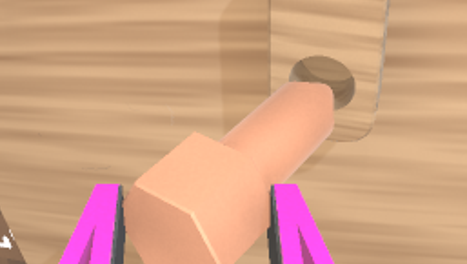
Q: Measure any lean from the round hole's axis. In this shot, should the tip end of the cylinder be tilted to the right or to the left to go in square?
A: It should be tilted to the left.
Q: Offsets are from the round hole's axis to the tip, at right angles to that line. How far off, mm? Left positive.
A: -1 mm
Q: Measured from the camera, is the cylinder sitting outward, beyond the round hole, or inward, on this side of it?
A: Inward
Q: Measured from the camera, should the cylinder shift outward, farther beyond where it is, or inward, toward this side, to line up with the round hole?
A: Outward
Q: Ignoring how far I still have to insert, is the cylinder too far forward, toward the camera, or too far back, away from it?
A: It's too far forward.
